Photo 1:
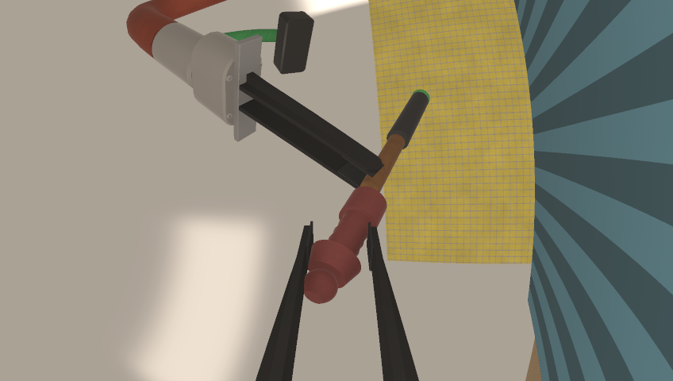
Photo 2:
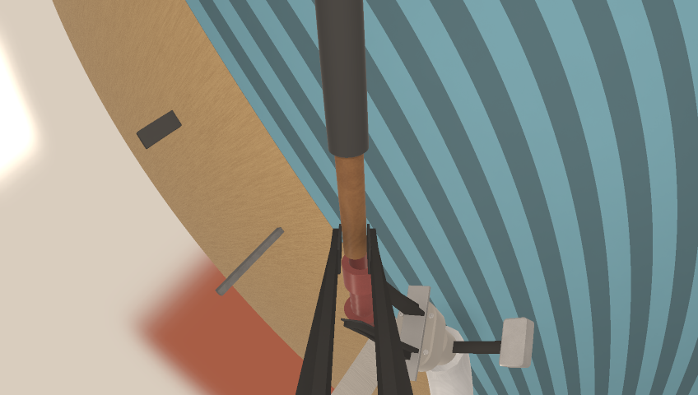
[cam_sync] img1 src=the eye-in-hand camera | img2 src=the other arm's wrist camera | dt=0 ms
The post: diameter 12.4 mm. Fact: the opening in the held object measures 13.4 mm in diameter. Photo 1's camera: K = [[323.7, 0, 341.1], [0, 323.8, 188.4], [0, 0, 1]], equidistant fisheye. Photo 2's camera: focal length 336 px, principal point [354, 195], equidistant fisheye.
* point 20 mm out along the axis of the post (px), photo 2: [357, 277]
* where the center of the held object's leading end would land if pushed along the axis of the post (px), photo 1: [374, 191]
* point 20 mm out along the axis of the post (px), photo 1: [355, 213]
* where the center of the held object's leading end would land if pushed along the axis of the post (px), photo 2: [360, 248]
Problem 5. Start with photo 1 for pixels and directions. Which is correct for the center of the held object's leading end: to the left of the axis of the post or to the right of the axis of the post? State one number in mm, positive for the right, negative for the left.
3.1
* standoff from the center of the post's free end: 9.5 mm
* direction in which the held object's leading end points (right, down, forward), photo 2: [-0.06, -0.81, -0.58]
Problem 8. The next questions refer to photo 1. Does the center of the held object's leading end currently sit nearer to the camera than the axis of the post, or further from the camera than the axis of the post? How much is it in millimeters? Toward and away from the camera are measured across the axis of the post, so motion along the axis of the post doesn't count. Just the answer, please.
nearer, 2.5 mm
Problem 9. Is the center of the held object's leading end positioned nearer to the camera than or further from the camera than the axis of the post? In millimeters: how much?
nearer, 2.5 mm
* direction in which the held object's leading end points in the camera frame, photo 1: [0.41, -0.59, 0.70]
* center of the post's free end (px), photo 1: [368, 191]
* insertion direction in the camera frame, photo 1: [0.40, -0.60, 0.69]
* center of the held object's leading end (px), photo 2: [360, 260]
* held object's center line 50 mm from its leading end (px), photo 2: [364, 312]
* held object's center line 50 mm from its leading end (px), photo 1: [331, 267]
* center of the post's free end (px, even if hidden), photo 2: [355, 253]
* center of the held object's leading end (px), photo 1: [369, 201]
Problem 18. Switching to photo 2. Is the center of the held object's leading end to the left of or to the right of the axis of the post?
right
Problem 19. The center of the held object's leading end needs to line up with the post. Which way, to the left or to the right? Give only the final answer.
left
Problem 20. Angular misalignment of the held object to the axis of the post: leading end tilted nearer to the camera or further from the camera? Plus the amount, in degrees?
further, 0.4°
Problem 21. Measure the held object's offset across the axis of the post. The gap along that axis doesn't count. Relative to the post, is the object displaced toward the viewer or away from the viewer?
Away from the viewer
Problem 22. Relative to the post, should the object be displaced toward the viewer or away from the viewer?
Toward the viewer
